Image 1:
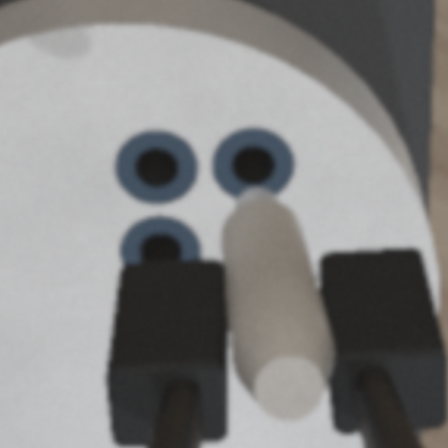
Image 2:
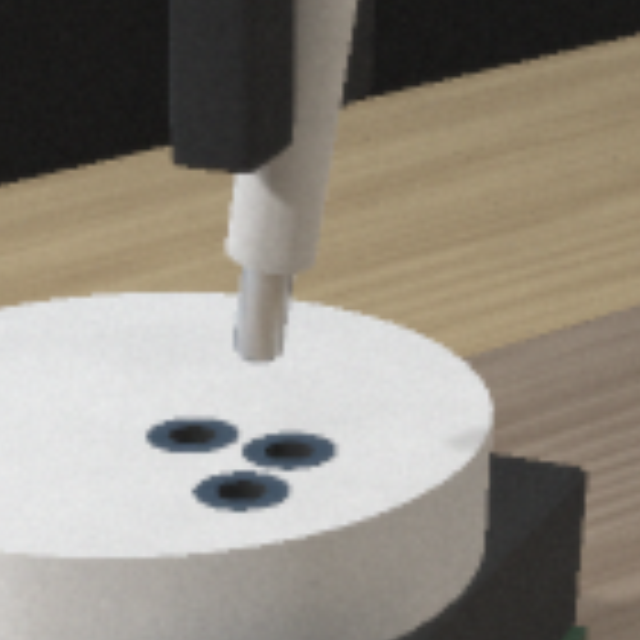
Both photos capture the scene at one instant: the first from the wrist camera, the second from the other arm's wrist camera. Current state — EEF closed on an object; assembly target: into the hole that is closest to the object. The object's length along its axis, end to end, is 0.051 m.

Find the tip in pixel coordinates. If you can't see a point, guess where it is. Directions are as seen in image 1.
(256, 208)
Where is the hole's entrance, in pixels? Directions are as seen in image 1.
(253, 165)
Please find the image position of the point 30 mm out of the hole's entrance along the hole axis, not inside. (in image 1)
(257, 286)
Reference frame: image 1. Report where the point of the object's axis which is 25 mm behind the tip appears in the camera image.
(270, 282)
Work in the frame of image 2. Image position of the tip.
(256, 355)
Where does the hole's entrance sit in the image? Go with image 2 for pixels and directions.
(241, 491)
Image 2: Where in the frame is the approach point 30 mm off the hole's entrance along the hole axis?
(239, 208)
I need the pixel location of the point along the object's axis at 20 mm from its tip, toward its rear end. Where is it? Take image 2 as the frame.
(283, 165)
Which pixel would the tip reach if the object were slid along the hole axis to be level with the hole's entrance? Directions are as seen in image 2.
(257, 494)
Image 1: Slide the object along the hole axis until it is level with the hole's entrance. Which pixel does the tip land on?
(254, 151)
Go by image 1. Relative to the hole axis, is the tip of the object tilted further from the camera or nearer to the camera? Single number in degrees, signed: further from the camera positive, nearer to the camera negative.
10
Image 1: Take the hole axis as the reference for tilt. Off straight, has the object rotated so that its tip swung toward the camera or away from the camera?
Away from the camera
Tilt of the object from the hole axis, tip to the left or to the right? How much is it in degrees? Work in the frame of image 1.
3 degrees left
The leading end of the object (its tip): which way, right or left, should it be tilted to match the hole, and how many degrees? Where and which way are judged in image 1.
Right, 3°
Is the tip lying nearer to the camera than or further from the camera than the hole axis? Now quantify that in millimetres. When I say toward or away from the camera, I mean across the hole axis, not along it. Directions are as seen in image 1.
2 mm nearer
